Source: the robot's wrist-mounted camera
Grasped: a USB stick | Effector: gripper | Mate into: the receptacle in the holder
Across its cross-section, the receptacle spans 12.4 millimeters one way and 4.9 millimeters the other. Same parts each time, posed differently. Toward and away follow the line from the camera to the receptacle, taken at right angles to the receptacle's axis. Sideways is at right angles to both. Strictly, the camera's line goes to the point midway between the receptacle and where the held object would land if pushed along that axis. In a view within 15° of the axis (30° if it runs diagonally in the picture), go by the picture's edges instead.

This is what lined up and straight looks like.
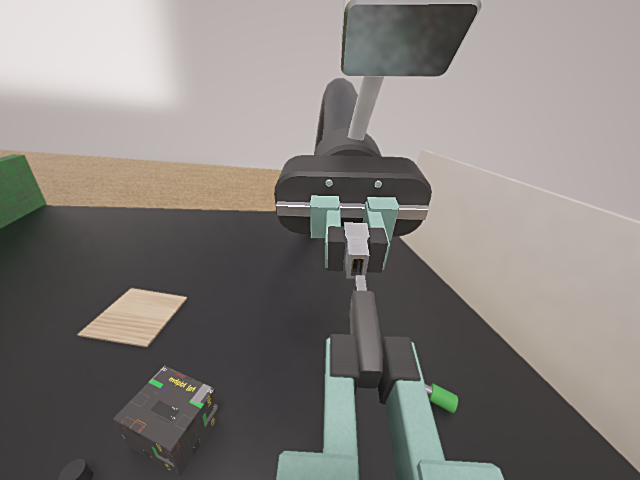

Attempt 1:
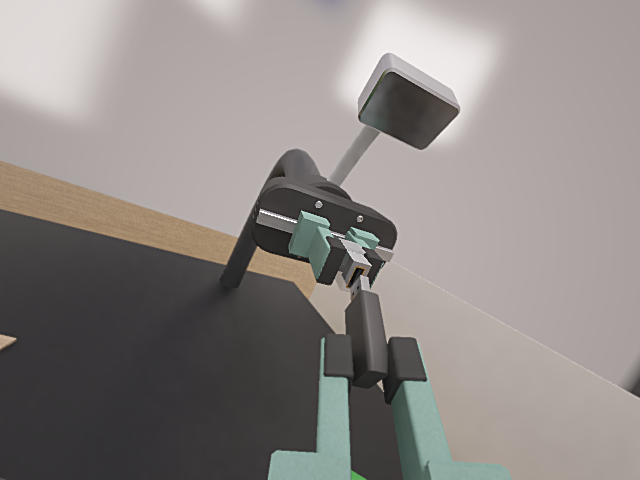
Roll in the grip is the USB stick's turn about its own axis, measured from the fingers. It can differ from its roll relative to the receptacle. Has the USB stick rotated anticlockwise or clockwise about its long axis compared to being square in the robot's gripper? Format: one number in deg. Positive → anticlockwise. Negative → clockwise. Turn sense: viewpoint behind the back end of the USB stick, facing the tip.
-21
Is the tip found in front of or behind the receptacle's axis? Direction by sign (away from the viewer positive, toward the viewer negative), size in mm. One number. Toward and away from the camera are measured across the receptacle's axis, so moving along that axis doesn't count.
0

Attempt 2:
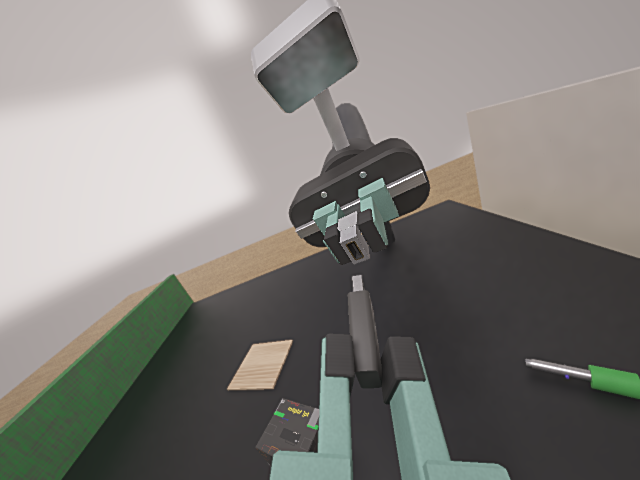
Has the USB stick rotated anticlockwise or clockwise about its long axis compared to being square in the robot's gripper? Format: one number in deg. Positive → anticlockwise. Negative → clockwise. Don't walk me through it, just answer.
16
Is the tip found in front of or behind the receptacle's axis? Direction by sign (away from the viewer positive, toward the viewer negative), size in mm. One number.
1

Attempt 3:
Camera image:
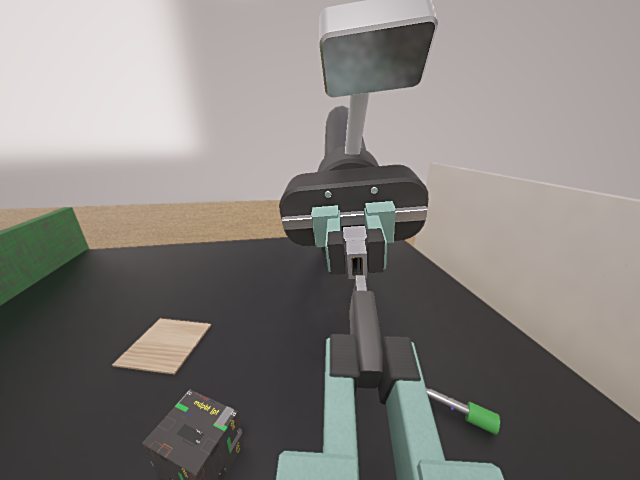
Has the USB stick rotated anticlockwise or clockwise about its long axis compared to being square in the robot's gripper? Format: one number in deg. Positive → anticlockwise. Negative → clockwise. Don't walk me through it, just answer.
0
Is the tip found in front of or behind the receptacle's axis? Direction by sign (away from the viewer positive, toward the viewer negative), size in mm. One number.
-2

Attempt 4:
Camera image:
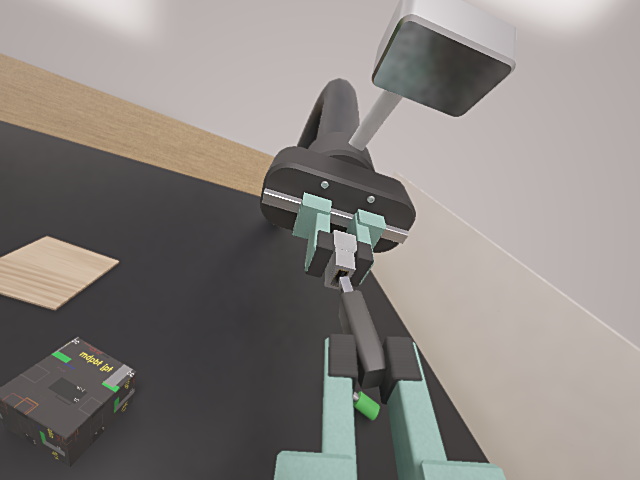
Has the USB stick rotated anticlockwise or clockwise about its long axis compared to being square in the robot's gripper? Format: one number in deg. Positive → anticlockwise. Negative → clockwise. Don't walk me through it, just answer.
0
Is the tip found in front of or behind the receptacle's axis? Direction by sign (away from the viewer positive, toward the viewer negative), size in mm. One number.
-3
